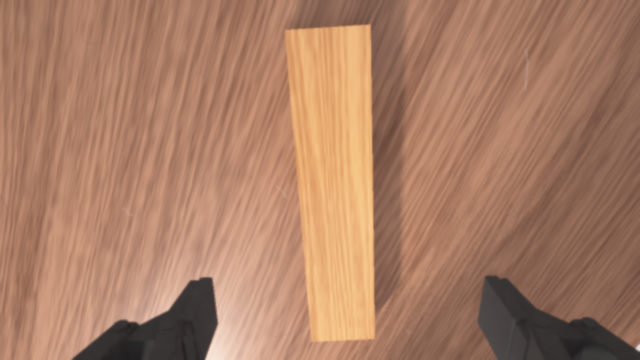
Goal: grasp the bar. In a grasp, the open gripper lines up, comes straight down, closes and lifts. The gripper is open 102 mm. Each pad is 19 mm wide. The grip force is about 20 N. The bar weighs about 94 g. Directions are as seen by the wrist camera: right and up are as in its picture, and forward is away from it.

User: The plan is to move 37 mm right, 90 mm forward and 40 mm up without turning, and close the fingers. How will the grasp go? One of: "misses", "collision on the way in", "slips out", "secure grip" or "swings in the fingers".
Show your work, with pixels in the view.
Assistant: Open fingertips: (314, 191) and (479, 190)
Their height above the table: 4 mm
Way in: a finger hits the bar at (307, 216).
Answer: collision on the way in
